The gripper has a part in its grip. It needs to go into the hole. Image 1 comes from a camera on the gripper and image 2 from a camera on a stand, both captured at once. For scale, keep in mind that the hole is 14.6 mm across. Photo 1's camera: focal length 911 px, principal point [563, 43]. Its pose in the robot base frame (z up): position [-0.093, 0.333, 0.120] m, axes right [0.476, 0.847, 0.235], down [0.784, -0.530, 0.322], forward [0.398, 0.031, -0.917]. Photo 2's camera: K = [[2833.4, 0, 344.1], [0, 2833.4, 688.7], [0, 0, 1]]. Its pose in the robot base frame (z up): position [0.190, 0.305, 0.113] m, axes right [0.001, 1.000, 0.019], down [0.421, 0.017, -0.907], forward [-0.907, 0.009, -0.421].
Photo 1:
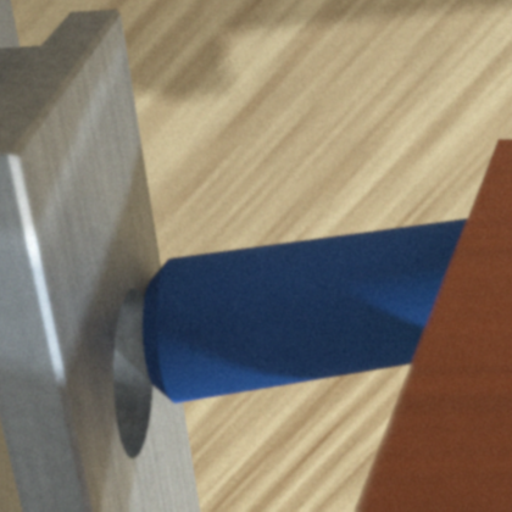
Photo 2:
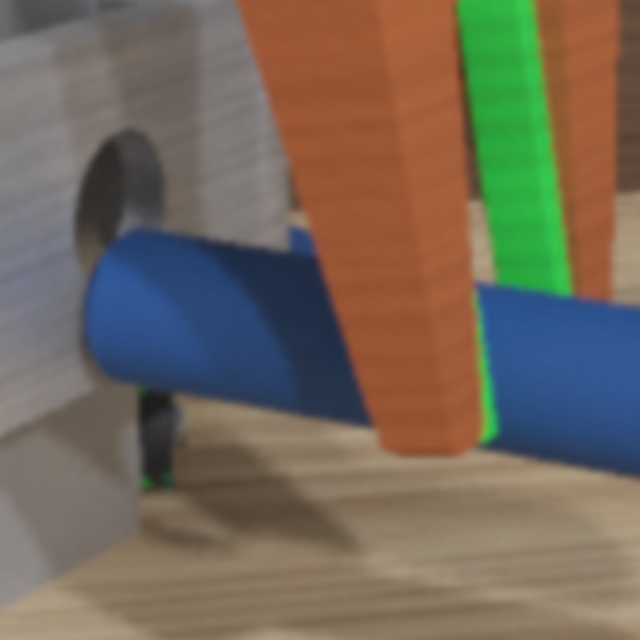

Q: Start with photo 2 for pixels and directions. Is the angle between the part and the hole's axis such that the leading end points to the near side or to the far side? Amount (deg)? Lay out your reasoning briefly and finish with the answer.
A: If it were straight, the part would be seen about 58° from end-on
It's seen about 59° from end-on
Its rear end leans 59 - 58 = 1° to the far side, so its leading end points to the near side
=> Near side, 1°
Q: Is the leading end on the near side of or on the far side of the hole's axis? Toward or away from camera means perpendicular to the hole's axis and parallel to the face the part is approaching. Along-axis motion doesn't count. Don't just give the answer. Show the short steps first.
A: Photo 2: leading end at [115, 302], hole at [120, 212]
Photo 1: leading end at [156, 331], hole at [134, 370]
Let g be the gap along the axis, d the offset away from photo 2's camera, and s the offset downward in photo 2
s ≈ 7.9 mm
In photo 2 it looks 0.8 mm out along the axis: 0.84 g + 0.54 d - 0.01 s = 0.8
In photo 1 it looks -3.4 mm across the axis (down is positive): -0.96 d - 0.29 s = -3.4
Solving: g = 0.3 mm, d = 1.2 mm
=> Far side
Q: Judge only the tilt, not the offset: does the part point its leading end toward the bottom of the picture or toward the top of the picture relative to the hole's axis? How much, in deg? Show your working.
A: Leading end at [115, 302]
30 mm back along its center line: [416, 355]
If it were straight, that would be at [411, 361]
The difference has a component of 6.7 px toward the top of the picture
At about 11.93 px/mm, that's 6.7 / 11.93 = 0.6 mm
Its rear end leans asin(0.6 / 30) = 1° that way, so its leading end points toward the bottom of the picture
=> Down, 1°
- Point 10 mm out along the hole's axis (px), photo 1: [251, 354]
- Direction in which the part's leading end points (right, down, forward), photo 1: [-0.97, 0.09, -0.21]
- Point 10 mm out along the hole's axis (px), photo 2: [216, 229]
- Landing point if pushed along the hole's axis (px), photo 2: [112, 302]
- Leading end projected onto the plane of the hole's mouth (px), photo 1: [152, 332]
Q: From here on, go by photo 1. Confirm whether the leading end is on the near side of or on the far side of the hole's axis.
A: Far side
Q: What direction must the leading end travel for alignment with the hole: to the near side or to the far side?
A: Near side
